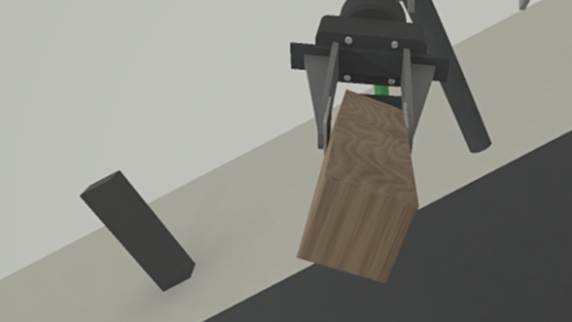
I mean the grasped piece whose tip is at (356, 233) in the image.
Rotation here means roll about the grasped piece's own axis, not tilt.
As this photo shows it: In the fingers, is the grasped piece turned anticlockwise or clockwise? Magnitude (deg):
Clockwise, 16°

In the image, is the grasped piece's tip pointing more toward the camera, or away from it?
Toward

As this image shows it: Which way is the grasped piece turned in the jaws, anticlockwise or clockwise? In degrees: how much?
Clockwise, 16°
